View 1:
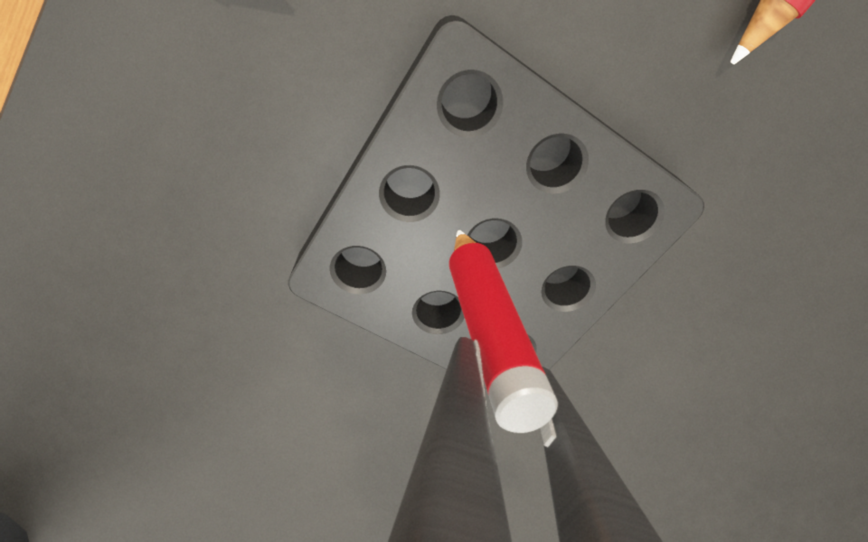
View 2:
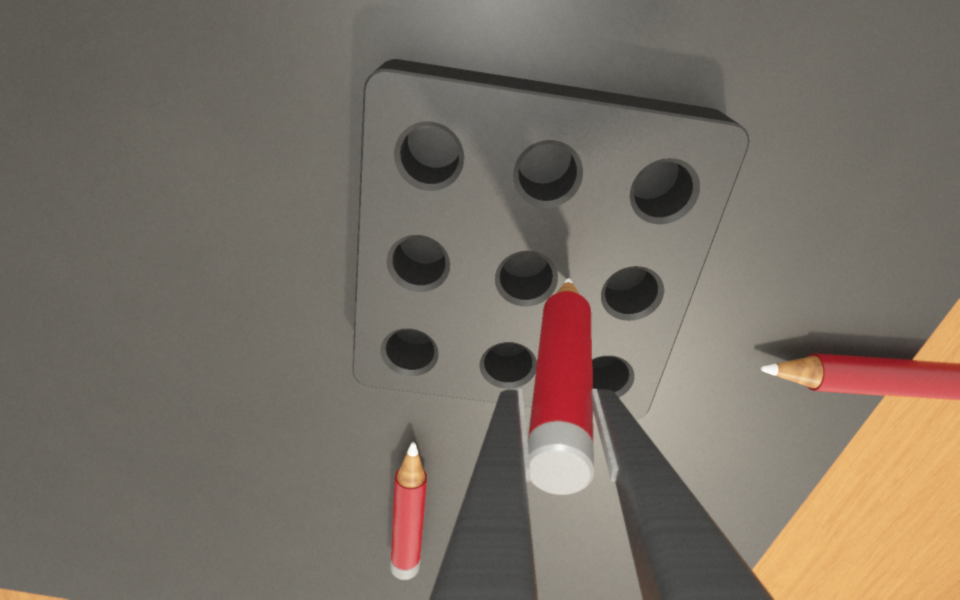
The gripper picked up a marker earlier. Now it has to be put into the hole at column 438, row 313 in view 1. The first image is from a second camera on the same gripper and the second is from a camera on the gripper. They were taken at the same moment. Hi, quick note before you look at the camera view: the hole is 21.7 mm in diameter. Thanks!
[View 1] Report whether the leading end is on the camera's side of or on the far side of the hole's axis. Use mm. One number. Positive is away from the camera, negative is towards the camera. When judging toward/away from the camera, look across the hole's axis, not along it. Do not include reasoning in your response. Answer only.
-42.6
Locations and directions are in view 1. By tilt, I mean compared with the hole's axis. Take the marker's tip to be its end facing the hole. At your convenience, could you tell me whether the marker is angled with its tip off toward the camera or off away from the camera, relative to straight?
Toward
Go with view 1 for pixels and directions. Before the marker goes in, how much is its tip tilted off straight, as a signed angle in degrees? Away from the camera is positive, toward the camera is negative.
-3°
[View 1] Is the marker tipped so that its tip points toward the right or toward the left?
Its tip points toward the left.
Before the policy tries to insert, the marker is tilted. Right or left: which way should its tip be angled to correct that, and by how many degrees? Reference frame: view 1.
Right, 6 degrees
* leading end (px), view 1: (459, 232)
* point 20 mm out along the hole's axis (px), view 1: (440, 338)
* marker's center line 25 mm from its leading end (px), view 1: (470, 262)
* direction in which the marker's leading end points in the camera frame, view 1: [-0.14, -0.54, 0.83]
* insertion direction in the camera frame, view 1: [-0.03, -0.51, 0.86]
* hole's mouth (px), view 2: (548, 174)
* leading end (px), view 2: (568, 280)
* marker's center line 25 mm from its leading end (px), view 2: (566, 312)
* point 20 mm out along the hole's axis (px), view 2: (552, 193)
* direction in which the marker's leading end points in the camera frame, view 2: [0.15, -0.50, 0.85]
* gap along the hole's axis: 1.3 mm
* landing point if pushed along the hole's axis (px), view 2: (568, 279)
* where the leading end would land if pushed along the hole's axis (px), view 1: (459, 230)
